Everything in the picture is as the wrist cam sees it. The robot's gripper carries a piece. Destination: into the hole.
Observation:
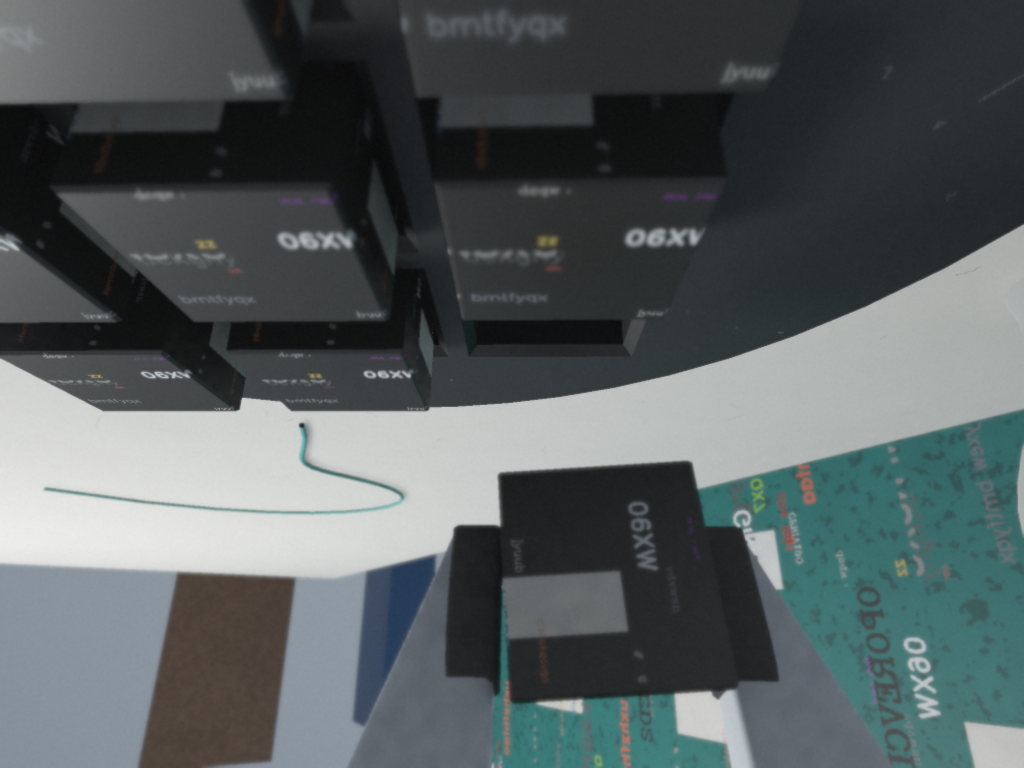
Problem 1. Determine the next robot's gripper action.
Swing the piece's rear end 4° left and 5° farther from the camera, pivoting on its leading end. Move the piece 5 mm left and 1 mm closer to the camera. Then push it straight in.
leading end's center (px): (585, 494)
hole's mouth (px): (553, 318)
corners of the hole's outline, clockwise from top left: (463, 274), (652, 273), (623, 352), (477, 353)
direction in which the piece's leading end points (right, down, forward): [-0.06, -0.89, 0.46]
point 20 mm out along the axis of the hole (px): (555, 418)
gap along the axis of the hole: 33 mm
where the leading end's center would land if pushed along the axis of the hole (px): (578, 320)
